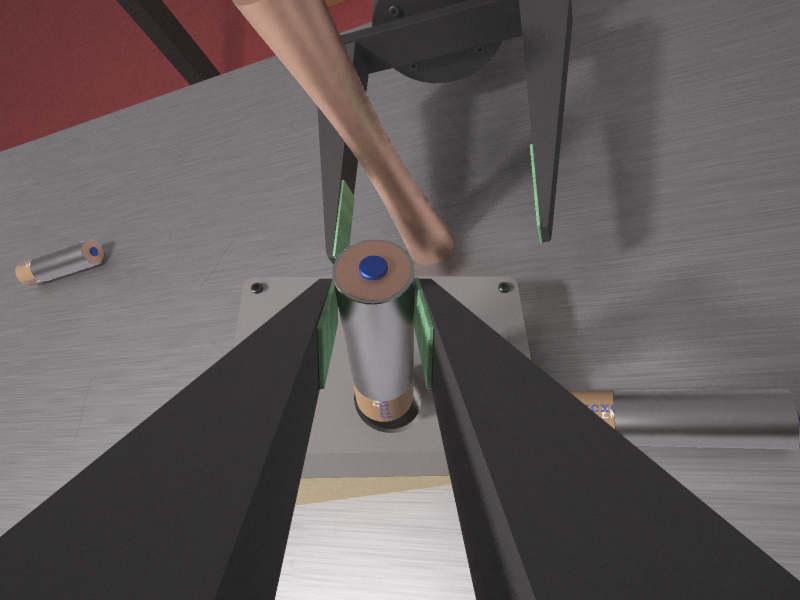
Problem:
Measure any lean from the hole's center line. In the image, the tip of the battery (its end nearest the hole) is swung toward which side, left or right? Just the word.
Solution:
right

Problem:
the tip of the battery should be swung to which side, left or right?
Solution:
left

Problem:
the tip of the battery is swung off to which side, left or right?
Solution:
right

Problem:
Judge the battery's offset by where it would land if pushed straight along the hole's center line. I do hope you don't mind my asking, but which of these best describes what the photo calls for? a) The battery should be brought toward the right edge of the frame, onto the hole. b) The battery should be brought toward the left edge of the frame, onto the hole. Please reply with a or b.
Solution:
a

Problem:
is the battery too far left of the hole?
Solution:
yes

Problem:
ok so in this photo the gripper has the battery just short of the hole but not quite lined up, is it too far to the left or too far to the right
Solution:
too far to the left

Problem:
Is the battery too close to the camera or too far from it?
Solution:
Too close

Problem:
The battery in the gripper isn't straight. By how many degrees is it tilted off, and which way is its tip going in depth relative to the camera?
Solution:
2°, tip toward the camera

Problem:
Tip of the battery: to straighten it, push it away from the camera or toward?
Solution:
Away
